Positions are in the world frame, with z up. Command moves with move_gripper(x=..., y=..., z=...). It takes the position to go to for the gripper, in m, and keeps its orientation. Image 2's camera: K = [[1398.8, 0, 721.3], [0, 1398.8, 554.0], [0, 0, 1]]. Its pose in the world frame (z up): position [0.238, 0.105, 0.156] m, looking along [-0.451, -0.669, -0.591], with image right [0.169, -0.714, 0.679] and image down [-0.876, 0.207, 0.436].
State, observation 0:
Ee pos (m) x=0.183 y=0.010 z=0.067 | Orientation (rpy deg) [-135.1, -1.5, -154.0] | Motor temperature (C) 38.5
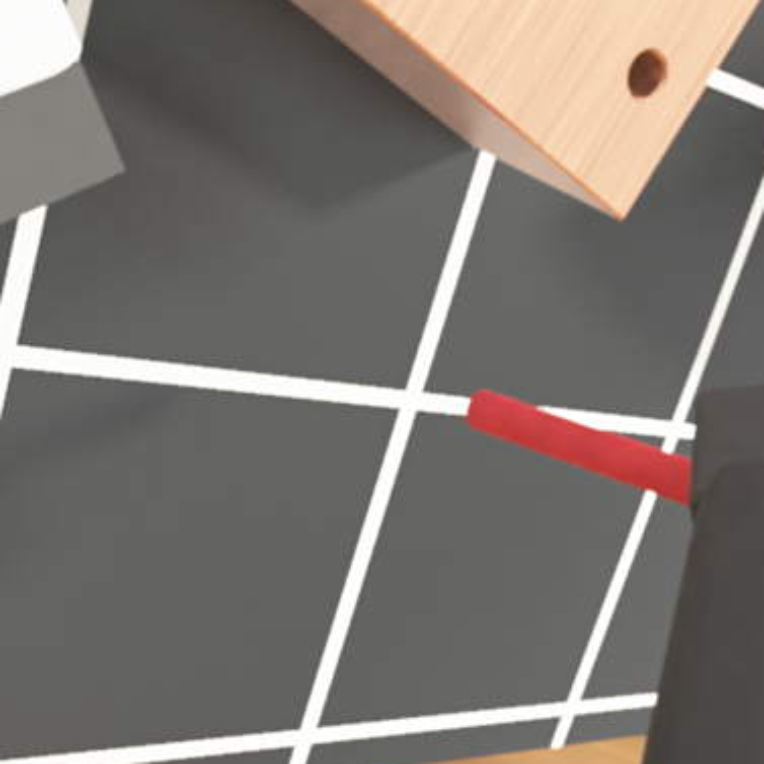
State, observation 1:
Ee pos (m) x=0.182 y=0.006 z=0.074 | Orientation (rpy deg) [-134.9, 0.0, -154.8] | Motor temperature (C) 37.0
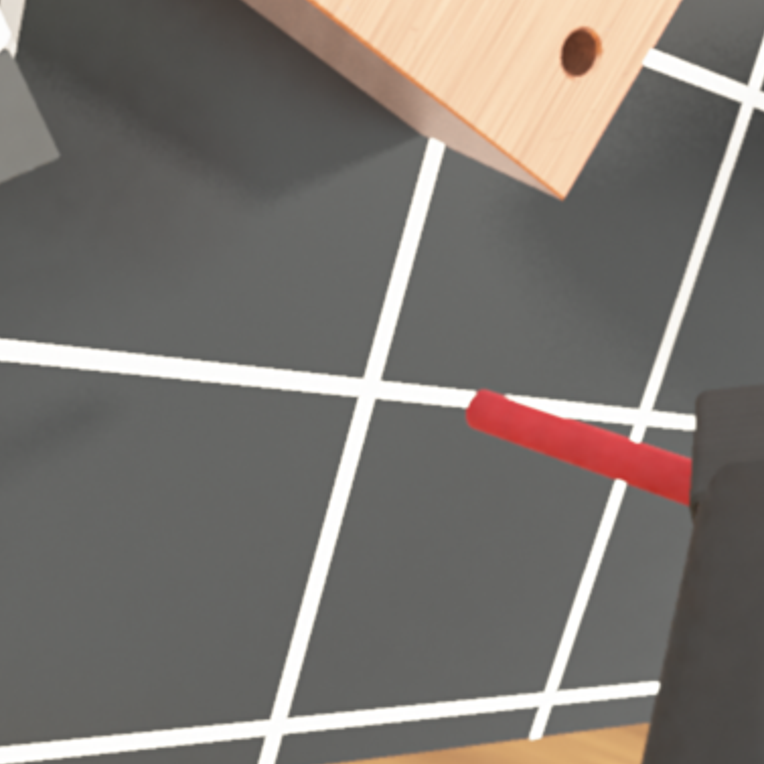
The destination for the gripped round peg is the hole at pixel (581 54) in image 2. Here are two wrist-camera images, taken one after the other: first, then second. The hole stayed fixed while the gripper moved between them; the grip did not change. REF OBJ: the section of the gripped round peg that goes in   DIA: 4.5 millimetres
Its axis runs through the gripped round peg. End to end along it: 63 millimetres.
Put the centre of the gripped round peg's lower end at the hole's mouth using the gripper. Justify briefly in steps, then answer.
Now at x=0.182 y=0.006 z=0.074
Move by x=0.038 y=-0.014 z=-0.007
x: 0.182 + 0.038 = 0.220
y: 0.006 - 0.014 = -0.008
z: 0.074 - 0.007 = 0.067
So: move_gripper(x=0.220, y=-0.008, z=0.067)
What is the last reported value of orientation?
[-134.9, 0.0, -154.8]
